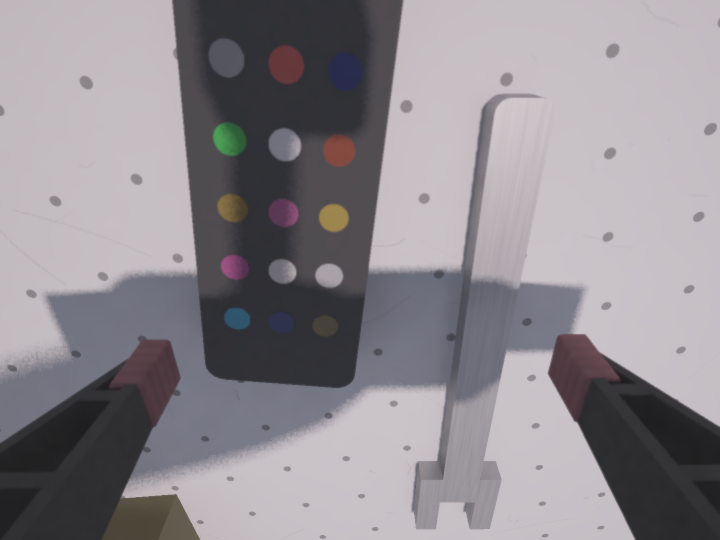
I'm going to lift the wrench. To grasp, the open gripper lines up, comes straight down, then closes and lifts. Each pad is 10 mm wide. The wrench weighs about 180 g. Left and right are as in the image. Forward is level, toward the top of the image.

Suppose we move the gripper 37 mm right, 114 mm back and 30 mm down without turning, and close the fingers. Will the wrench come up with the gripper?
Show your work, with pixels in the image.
Open fingertips: (343, 518) and (553, 516)
Their height above the table: 4 mm
Way in: clear.
The fingers overlap it by 4 mm from their tips.
Width at the pads: 30 mm
Once gripped, the pads press on it head-on.
Weight: about 180 g
Center of mass: (473, 385), 75 mm horizontally from the middle of where it's gripped
The pads can hold that.
Answer: Yes.

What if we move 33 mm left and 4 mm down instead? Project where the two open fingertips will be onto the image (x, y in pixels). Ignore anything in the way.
(49, 349) and (412, 344)

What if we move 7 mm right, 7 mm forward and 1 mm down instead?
(203, 333) and (586, 328)

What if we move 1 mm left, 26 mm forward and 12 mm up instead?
(119, 291) and (602, 285)

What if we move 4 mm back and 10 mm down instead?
(193, 346) and (533, 342)
